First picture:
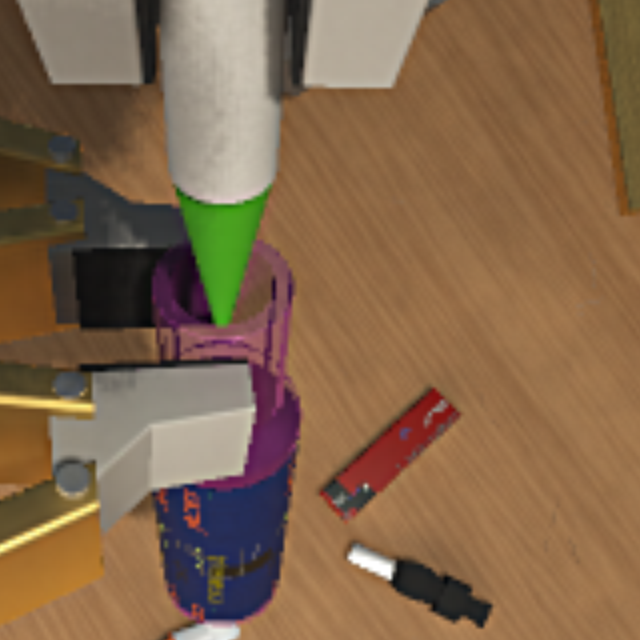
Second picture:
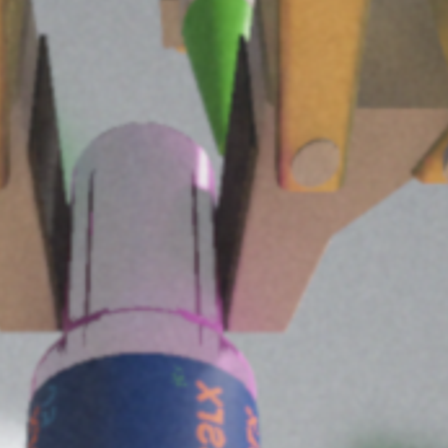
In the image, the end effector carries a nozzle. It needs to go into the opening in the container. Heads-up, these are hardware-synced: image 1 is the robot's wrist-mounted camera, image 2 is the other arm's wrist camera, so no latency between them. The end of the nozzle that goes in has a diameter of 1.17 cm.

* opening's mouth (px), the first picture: (222, 282)
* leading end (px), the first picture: (222, 320)
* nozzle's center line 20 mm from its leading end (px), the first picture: (222, 214)
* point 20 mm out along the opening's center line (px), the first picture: (223, 183)
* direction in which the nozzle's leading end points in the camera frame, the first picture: [-0.02, 0.52, 0.86]
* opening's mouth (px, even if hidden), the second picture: (142, 192)
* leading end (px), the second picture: (224, 149)
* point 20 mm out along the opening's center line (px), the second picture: (142, 97)
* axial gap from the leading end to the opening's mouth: 6.8 mm
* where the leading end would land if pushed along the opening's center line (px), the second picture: (226, 183)
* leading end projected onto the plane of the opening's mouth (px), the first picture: (222, 349)
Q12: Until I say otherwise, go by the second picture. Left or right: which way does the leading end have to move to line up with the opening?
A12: left
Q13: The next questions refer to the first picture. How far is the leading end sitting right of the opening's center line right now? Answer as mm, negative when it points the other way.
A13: -0.1
